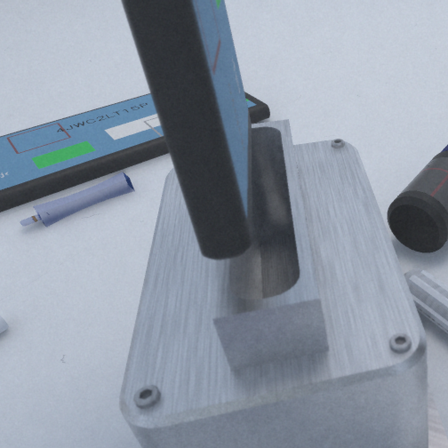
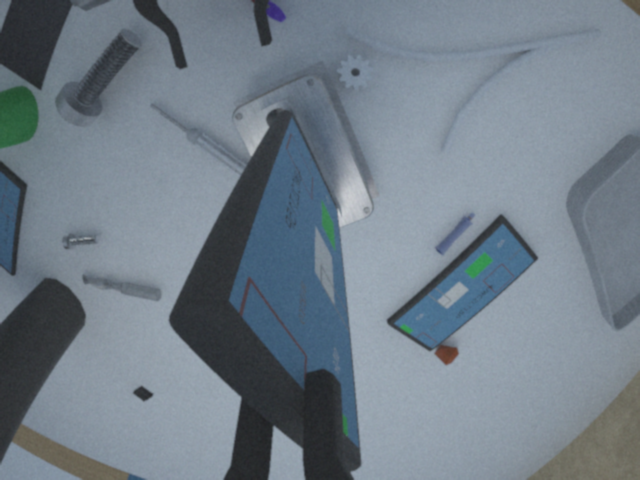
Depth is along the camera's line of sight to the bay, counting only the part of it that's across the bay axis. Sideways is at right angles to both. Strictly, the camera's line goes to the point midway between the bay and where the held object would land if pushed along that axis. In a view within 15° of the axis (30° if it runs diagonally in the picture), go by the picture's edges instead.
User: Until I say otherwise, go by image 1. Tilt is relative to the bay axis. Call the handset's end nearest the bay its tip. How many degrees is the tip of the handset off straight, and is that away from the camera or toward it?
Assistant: 4°, toward the camera
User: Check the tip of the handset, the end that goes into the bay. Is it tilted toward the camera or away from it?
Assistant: Toward the camera
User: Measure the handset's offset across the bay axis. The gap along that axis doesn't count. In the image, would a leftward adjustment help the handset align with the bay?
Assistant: No
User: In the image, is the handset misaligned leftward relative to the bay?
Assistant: Yes
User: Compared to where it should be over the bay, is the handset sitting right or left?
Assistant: left
